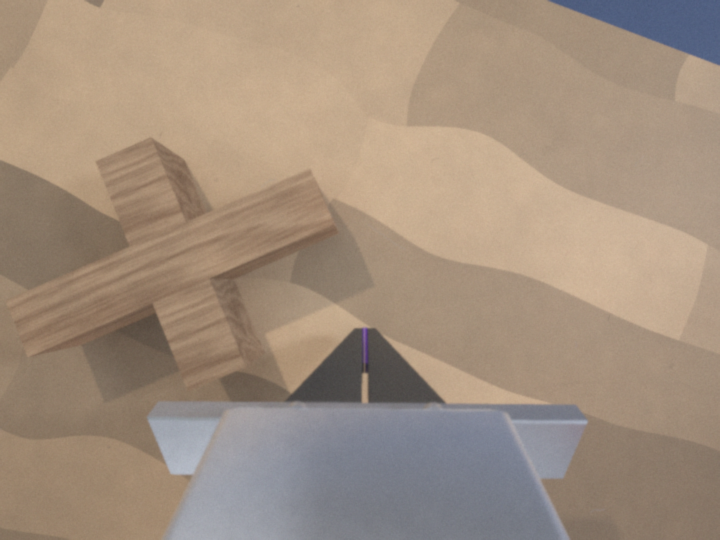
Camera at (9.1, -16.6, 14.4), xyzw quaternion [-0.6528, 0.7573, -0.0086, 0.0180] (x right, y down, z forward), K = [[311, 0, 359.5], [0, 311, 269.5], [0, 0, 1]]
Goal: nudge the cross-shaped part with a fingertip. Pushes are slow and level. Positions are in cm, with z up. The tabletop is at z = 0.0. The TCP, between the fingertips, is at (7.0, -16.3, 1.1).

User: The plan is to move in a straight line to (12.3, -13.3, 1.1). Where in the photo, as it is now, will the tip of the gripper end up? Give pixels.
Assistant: (277, 220)

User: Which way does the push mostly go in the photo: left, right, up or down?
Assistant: up

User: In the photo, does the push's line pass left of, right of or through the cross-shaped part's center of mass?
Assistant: Right of it

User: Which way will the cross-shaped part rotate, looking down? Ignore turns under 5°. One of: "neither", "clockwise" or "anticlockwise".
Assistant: anticlockwise

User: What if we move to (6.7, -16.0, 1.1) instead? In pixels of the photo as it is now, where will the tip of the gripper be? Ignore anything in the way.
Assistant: (359, 341)
